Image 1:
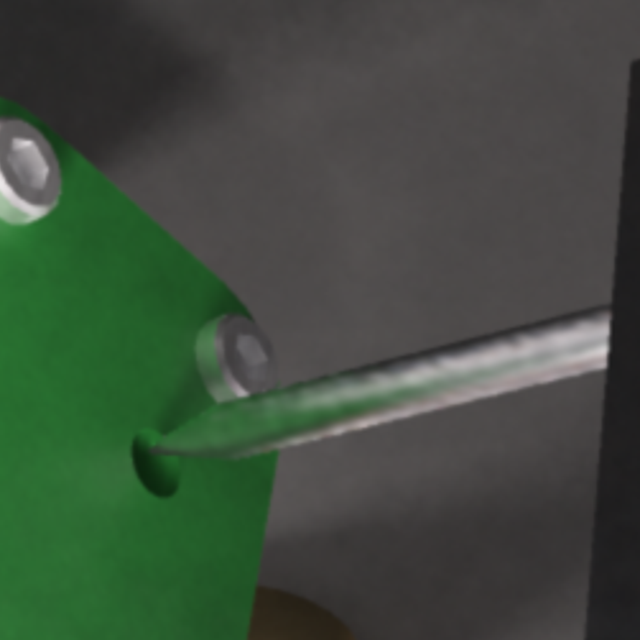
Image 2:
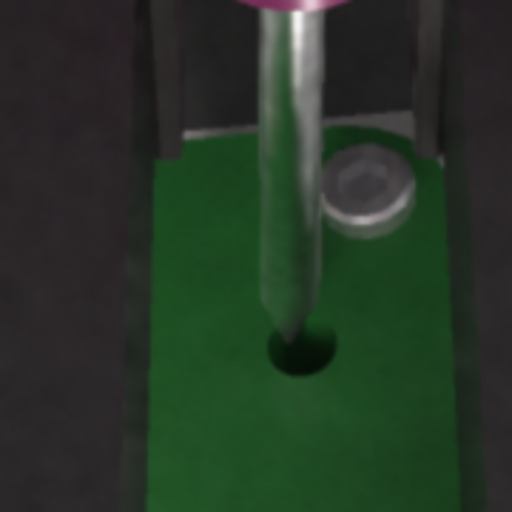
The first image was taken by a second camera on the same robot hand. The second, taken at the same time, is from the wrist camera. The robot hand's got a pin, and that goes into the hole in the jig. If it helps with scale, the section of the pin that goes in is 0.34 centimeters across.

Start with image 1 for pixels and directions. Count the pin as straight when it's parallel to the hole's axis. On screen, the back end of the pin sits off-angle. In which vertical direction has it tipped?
Down

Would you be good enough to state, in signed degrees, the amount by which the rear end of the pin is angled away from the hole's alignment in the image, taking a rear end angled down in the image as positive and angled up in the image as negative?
+7°

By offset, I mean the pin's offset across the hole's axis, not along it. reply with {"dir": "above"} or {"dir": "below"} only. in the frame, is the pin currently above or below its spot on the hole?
{"dir": "above"}

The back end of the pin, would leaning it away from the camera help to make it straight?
No

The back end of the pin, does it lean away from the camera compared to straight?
Yes
